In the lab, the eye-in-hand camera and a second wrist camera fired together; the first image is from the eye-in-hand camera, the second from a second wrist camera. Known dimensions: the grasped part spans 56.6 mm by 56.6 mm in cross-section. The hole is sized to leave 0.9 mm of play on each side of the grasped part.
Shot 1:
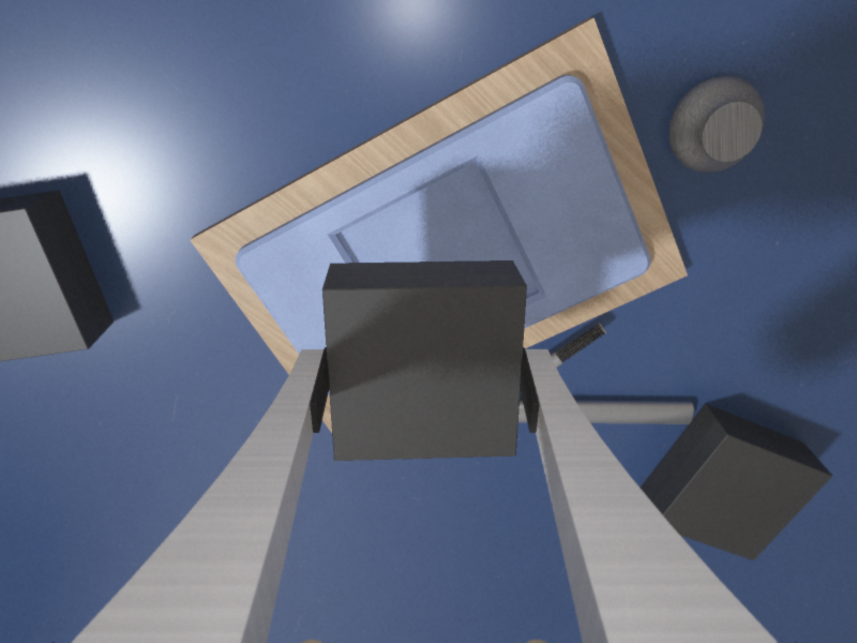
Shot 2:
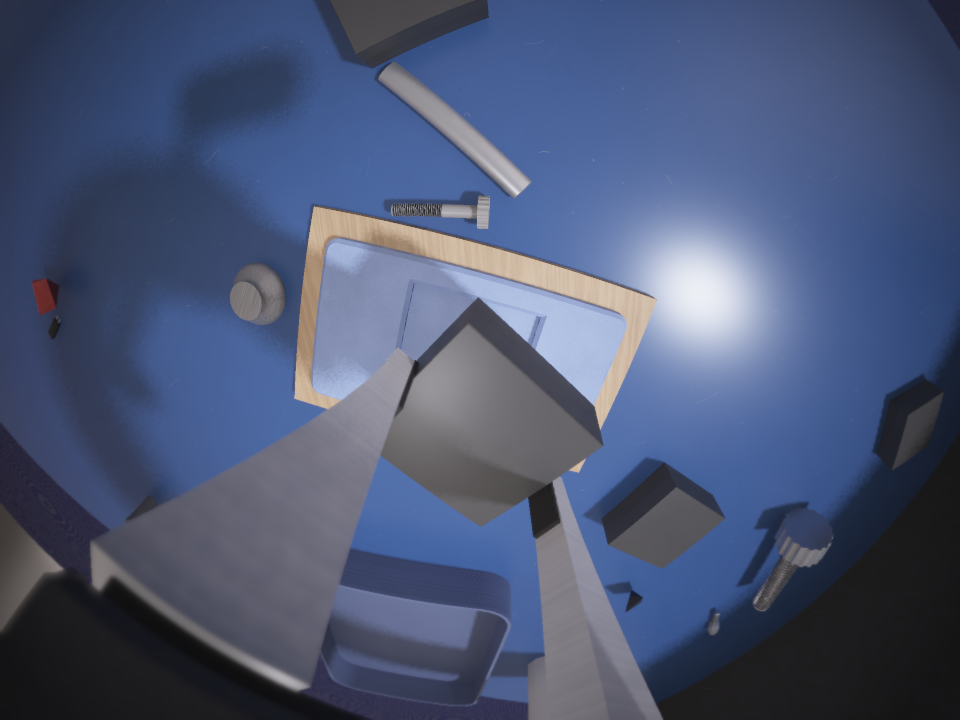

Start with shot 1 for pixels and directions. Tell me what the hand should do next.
Tilt the grasped part's rear end 4° to the far side, pivoting on its leading end. Turn it 28° counterclockwise, as seen from its rear end. Move the grasped part 8.0 mm right and 9.2 mm to the near side. Then push it straight in.
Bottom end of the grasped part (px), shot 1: (422, 344)
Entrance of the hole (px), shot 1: (440, 266)
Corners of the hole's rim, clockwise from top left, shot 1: (334, 236), (475, 162), (540, 294), (409, 355)
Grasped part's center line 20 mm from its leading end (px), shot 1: (424, 372)
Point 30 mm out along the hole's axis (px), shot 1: (443, 299)
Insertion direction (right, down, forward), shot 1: [-0.02, -0.45, 0.89]
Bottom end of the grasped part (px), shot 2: (483, 404)
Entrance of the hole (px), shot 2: (461, 359)
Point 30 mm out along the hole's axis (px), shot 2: (454, 390)
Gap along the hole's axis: 43.3 mm
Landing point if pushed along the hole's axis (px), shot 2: (487, 355)
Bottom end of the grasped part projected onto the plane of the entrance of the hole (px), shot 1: (420, 289)
